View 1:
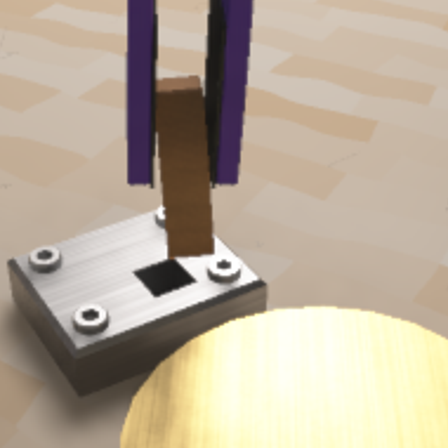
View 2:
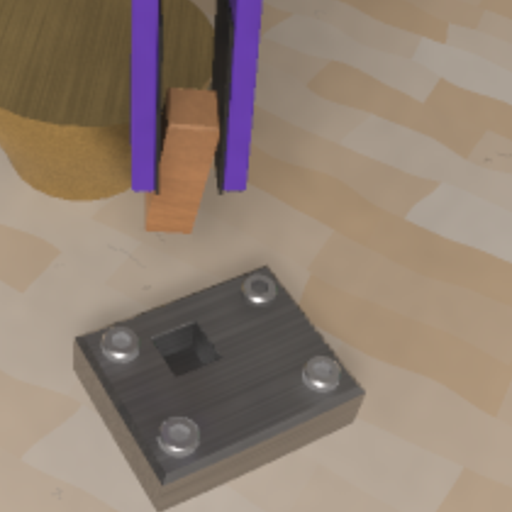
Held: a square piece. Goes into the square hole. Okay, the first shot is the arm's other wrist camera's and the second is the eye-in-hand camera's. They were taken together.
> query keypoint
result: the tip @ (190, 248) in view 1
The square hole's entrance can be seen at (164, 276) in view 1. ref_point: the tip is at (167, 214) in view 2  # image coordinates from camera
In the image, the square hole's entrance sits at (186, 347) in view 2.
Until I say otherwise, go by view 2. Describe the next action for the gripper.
Tilt the square piece's rear end 4.3° to the left and 10.0° away from the viewer, pivoting on its tip. Roll it 27.3° anticlockwise, as seen from its rear end. Move the square piece 5.7 mm to the right and 12.8 mm toward the viewer. Then guide it straight in.
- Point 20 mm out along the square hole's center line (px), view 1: (161, 179)
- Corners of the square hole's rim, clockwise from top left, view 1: (133, 271), (173, 257), (196, 281), (155, 297)
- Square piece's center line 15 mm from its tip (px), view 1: (183, 156)
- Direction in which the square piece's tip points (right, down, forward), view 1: [0.10, 0.93, 0.35]
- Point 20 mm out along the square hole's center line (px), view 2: (199, 264)
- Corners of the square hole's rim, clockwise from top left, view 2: (151, 338), (195, 321), (220, 357), (176, 375)
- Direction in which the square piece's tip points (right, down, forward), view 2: [-0.10, 0.59, 0.80]
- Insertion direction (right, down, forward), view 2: [-0.05, 0.73, 0.68]
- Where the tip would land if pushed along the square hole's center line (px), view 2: (159, 281)
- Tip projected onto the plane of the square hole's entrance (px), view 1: (191, 327)

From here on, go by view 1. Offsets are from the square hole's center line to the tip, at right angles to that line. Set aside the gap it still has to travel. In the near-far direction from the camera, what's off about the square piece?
It's too near the camera.

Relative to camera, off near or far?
Near
